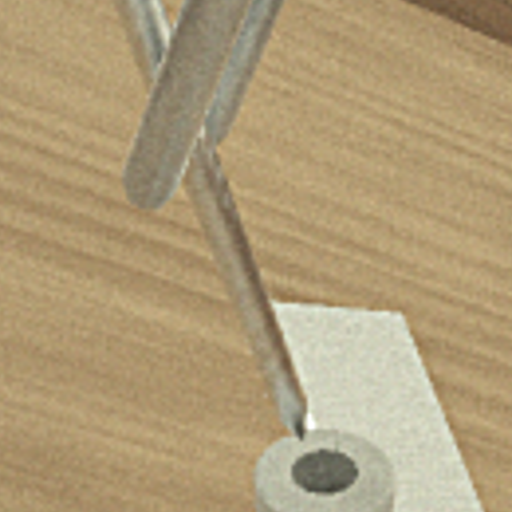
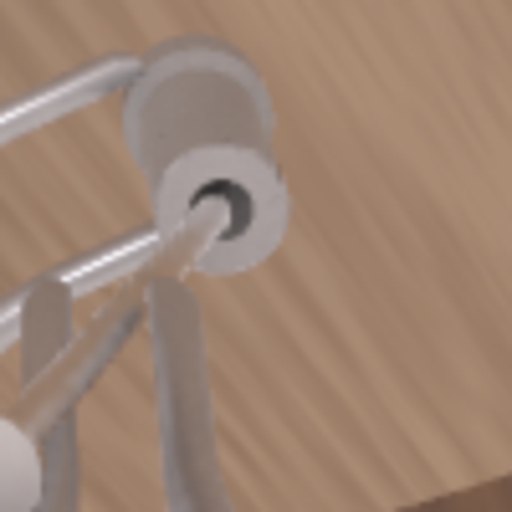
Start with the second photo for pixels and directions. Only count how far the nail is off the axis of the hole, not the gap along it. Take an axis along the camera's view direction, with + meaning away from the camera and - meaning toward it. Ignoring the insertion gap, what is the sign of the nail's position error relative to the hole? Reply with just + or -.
-
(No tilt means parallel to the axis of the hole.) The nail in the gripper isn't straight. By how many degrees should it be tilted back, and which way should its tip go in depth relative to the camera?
10°, tip toward the camera
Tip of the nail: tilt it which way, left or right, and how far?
16° to the left
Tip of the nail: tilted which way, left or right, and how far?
16° to the right
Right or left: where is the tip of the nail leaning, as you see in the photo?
right
